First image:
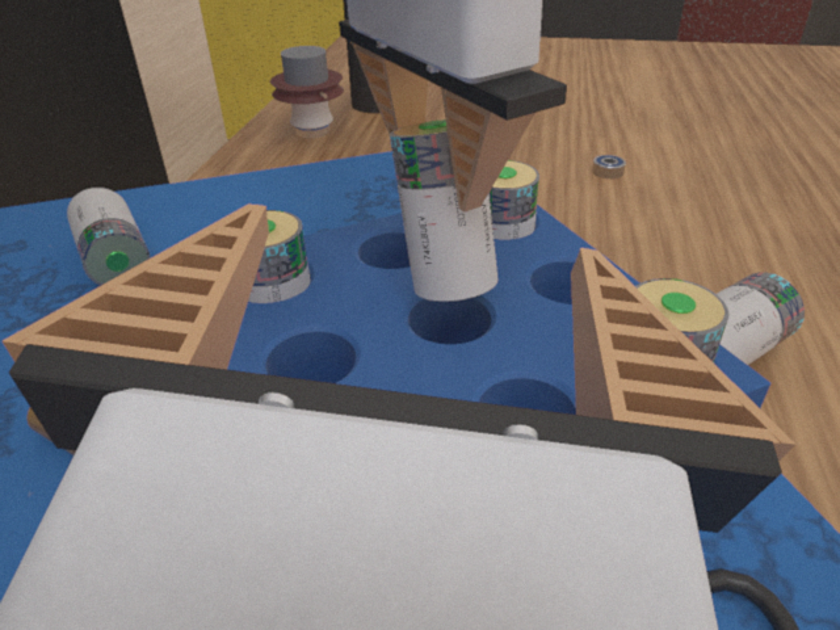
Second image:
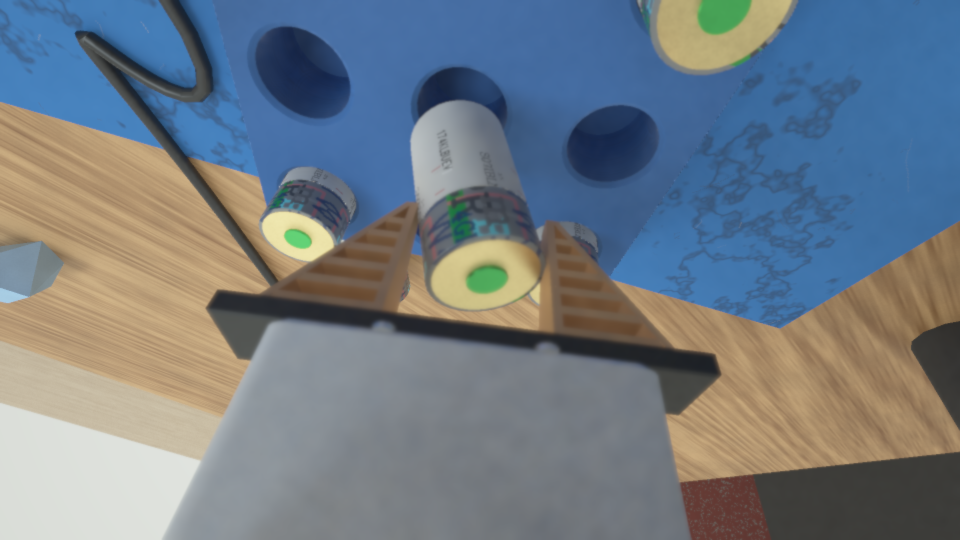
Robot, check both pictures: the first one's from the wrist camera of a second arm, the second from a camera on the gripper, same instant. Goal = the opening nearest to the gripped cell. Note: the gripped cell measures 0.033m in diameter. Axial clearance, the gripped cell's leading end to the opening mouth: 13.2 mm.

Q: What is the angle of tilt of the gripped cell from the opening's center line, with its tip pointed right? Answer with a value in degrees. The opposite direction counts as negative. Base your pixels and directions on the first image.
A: 8
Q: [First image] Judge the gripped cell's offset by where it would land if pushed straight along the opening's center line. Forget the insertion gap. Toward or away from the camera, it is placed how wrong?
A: Too far away from the camera
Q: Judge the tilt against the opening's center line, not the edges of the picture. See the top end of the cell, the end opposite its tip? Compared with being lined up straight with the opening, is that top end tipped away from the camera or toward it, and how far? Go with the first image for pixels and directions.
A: Away from the camera, 13 degrees.
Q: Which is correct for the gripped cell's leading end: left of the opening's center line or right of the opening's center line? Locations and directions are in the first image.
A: Right
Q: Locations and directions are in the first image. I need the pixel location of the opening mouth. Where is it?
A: [449, 314]
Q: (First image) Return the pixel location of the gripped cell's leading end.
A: [455, 284]
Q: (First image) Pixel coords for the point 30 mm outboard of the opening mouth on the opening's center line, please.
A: [450, 250]
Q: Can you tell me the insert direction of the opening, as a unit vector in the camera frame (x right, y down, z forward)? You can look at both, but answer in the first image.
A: [0.02, 0.80, 0.60]
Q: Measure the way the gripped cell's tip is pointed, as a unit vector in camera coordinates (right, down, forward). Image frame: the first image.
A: [0.15, 0.90, 0.40]
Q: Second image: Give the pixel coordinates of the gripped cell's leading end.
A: [457, 143]
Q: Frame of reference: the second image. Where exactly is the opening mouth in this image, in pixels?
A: [461, 115]
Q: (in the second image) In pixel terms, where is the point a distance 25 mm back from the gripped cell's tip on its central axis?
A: [467, 189]
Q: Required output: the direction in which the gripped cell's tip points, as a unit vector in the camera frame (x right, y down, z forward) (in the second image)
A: [-0.16, -0.77, 0.61]
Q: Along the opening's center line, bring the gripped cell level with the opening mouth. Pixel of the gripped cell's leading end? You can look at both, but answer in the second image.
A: [462, 122]
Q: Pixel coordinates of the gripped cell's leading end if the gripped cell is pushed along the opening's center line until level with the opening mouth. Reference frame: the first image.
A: [455, 311]
